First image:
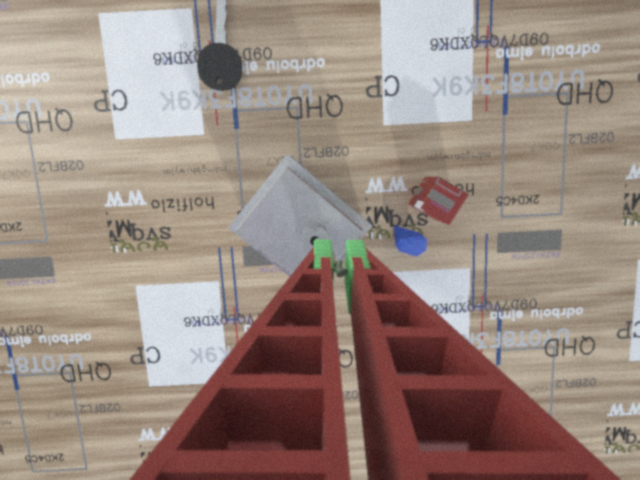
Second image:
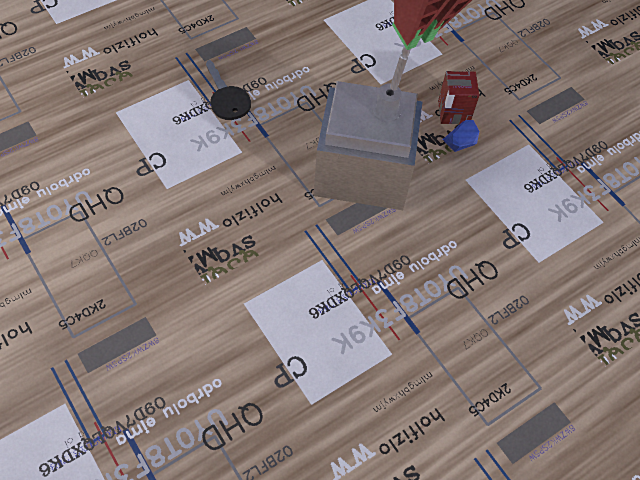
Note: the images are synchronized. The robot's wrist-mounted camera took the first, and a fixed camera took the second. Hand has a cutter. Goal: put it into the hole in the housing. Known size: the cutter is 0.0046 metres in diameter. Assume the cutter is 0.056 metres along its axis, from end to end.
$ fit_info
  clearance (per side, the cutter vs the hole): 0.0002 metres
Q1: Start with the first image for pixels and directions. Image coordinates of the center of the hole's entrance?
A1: (315, 241)

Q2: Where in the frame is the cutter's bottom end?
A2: (319, 242)

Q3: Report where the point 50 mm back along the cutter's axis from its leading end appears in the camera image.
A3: (340, 269)

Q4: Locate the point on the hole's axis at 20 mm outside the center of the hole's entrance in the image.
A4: (315, 249)

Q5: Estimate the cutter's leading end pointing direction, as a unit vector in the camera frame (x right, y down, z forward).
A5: [-0.14, -0.17, 0.98]

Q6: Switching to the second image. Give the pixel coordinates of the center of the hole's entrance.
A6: (390, 92)

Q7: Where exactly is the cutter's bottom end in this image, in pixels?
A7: (393, 88)

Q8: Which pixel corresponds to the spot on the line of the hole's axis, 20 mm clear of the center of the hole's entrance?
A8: (394, 68)

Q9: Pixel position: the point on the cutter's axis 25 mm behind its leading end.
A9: (404, 56)

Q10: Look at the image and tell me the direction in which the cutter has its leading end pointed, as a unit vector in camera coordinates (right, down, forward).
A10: [-0.16, 0.55, 0.82]

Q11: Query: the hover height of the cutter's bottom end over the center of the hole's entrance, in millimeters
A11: 3.0 mm

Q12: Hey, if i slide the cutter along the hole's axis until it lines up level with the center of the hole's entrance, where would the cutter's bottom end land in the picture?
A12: (392, 91)

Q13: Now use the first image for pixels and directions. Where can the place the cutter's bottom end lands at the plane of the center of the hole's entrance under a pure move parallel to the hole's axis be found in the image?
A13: (319, 241)

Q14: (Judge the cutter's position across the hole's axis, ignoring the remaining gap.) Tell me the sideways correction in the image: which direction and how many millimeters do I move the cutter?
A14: Left, 1.9 mm

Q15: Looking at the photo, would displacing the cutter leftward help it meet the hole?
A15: Yes

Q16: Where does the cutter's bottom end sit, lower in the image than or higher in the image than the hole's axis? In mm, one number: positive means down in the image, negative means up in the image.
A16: 0.2

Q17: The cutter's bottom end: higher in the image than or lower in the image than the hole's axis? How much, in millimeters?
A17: Lower, 0.2 mm

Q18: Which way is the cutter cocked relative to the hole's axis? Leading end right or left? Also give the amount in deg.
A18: Left, 7°

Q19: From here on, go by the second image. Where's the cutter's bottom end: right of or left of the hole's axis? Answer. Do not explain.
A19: Right
